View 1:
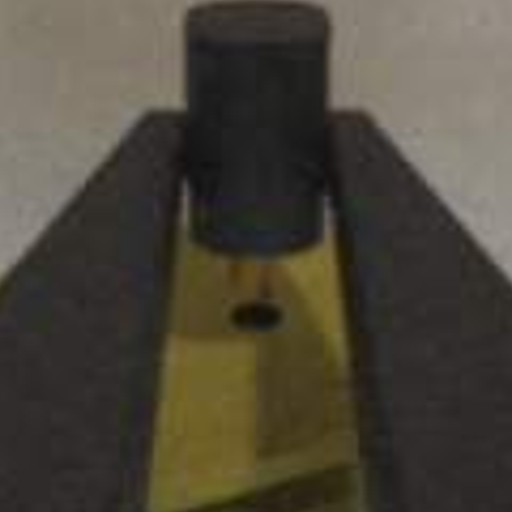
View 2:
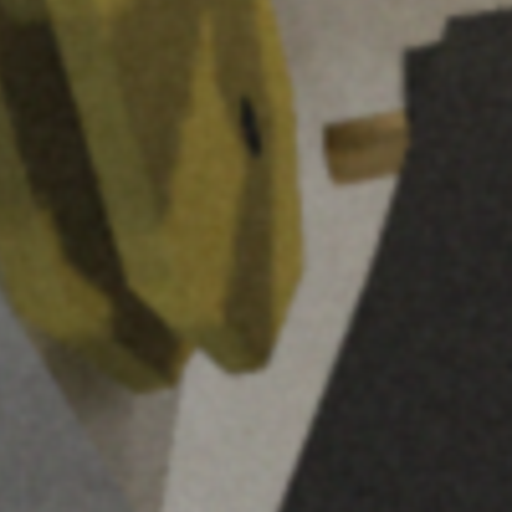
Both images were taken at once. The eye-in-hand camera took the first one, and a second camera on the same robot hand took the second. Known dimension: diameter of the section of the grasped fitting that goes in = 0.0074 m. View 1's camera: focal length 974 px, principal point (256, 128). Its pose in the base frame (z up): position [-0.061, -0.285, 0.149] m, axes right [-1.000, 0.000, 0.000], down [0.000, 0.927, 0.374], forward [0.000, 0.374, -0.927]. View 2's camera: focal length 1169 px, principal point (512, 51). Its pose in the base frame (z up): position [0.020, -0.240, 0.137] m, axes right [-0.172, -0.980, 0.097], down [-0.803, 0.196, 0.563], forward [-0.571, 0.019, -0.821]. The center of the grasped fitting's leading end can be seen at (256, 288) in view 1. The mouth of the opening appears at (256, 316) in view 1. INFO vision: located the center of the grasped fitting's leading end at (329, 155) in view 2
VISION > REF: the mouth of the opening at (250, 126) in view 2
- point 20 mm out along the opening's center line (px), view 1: (256, 195)
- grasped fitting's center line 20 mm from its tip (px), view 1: (257, 155)
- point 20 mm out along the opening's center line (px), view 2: (414, 94)
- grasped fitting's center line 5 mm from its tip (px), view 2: (372, 147)
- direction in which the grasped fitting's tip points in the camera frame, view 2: [-0.98, 0.20, 0.02]
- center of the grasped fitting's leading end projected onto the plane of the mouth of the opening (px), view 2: (244, 172)
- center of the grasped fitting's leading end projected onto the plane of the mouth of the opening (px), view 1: (256, 349)
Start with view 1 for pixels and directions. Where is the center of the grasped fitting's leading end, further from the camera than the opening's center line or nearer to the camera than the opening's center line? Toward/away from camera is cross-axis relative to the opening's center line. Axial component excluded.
nearer
